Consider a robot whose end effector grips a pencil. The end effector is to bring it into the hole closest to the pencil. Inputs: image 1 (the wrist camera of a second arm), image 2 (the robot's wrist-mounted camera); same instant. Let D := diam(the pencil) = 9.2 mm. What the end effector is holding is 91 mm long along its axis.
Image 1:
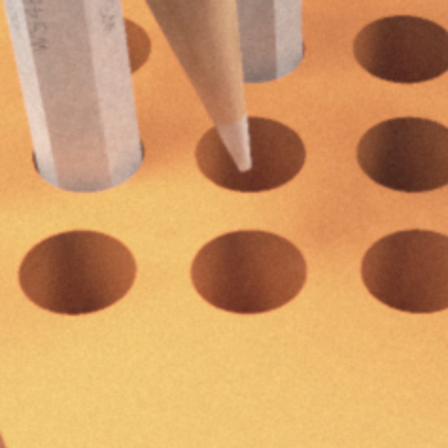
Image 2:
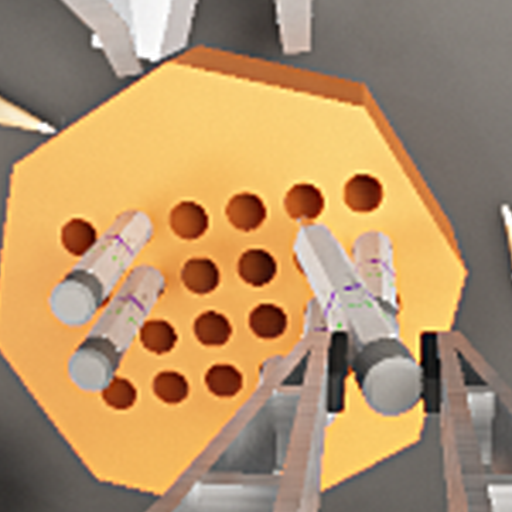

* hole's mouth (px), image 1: [248, 271]
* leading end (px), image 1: [244, 166]
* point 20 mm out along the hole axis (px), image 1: [235, 65]
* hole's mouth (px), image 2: [304, 202]
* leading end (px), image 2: [301, 218]
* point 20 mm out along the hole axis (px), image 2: [298, 225]
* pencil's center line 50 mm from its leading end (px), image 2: [341, 291]
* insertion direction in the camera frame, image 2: [-0.02, -0.23, 0.97]
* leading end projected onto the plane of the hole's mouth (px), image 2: [304, 206]
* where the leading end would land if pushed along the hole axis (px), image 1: [250, 262]
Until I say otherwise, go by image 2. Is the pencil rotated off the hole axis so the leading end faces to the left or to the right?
left
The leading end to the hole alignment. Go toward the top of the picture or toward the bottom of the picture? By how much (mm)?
up, 1.0 mm
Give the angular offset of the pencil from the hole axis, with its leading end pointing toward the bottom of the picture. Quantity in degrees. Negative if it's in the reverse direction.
-0.3
